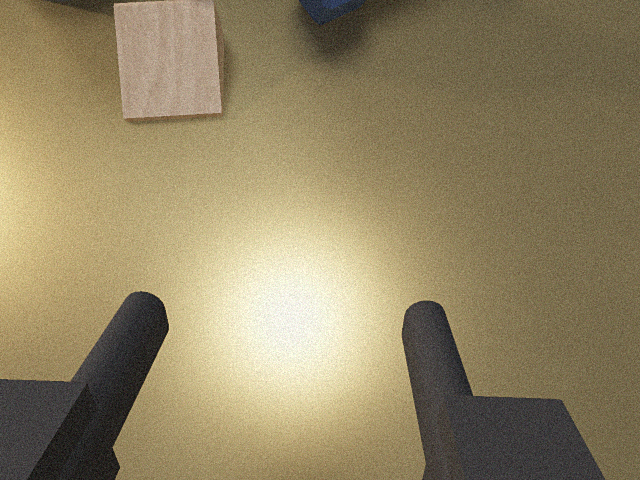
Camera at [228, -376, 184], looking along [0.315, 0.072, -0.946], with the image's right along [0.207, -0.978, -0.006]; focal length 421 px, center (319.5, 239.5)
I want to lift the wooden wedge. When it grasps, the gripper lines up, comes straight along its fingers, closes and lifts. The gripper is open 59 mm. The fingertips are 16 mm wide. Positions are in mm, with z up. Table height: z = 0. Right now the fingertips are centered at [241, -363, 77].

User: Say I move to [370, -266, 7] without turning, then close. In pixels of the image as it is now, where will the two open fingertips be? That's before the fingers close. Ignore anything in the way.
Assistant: [117, 54] and [229, 57]

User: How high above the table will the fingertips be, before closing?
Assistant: 7 mm

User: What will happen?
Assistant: It's held firmly, and lifts cleanly.
